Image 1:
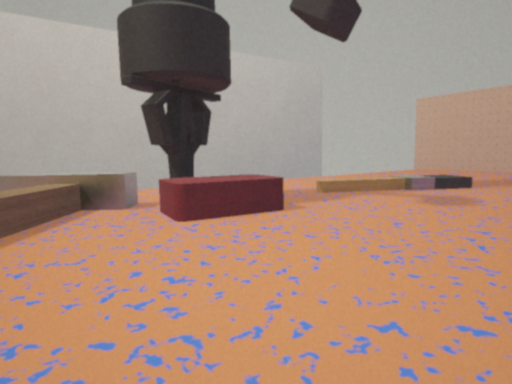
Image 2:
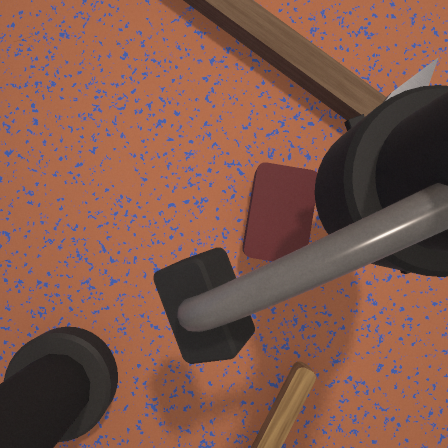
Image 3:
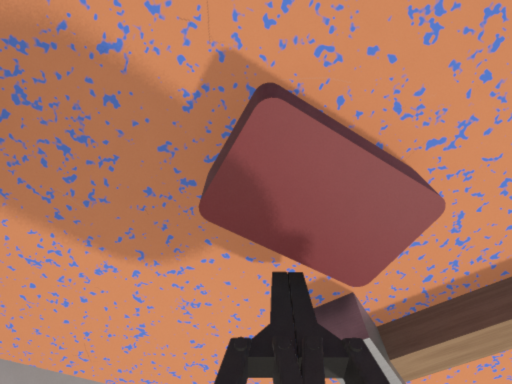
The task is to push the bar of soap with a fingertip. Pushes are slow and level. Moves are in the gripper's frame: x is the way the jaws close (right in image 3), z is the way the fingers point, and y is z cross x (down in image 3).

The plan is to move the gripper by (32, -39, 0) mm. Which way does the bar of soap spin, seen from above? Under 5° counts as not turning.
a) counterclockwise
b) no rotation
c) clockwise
a
